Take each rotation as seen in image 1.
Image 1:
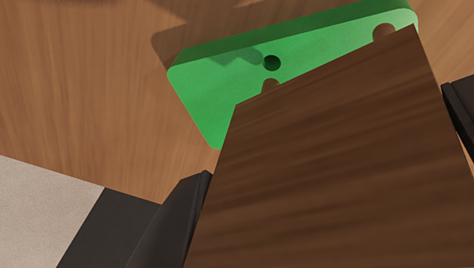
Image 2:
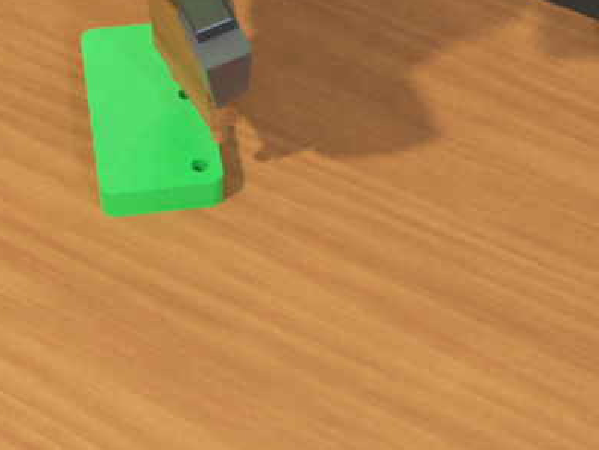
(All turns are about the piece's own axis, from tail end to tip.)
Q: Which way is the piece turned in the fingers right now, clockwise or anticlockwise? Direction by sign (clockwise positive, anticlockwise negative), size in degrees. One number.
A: -4
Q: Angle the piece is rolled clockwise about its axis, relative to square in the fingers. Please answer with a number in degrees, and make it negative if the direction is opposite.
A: -4
